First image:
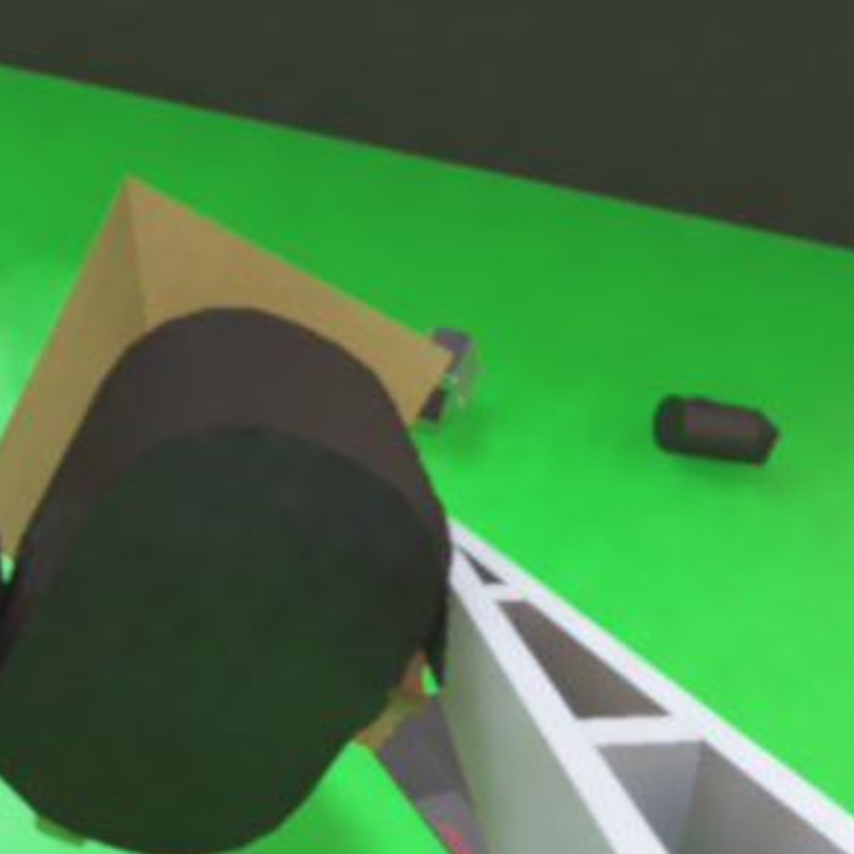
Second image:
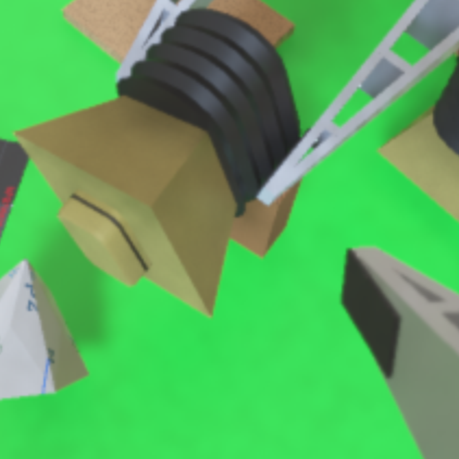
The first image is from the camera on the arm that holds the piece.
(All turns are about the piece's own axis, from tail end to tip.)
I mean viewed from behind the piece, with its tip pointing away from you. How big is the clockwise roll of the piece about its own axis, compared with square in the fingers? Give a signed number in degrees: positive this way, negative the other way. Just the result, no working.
30.3
